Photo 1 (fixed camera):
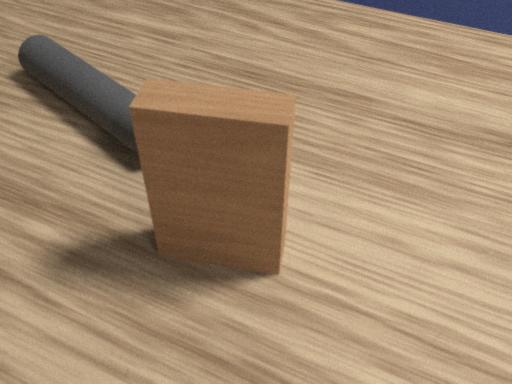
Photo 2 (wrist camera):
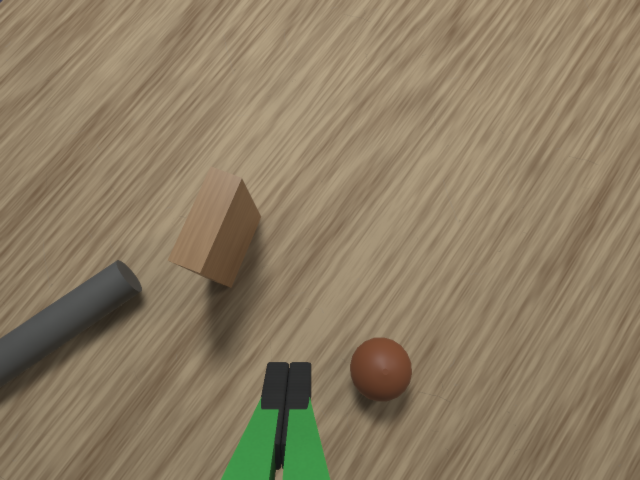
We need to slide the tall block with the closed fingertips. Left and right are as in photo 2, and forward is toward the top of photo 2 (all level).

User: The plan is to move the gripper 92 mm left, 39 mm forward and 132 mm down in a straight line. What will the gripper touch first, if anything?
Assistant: Nothing
